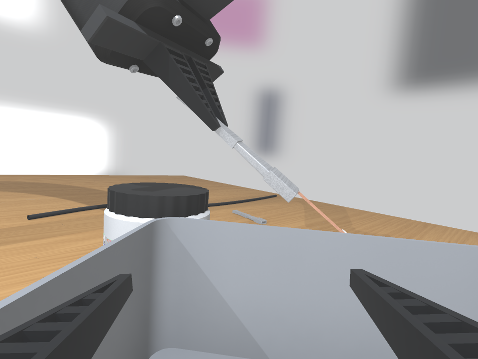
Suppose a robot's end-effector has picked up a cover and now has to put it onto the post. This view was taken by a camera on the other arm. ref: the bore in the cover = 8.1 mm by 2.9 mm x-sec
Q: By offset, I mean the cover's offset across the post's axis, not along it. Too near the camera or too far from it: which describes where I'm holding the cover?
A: Too near the camera.
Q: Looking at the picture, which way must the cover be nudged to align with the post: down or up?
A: Up
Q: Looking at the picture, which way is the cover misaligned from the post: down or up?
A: Down
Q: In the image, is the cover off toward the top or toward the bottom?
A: Bottom
